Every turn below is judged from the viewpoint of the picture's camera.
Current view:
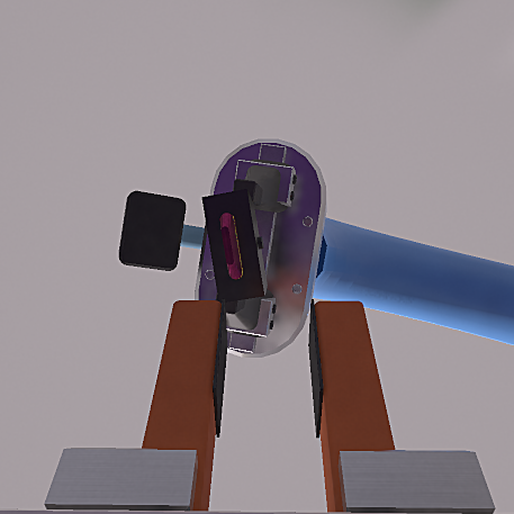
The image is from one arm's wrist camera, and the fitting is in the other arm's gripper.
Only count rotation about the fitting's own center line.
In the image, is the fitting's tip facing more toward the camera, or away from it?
Toward
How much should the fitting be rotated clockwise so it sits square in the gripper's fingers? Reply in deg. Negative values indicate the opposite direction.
18.6
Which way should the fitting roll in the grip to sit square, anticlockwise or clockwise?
Clockwise
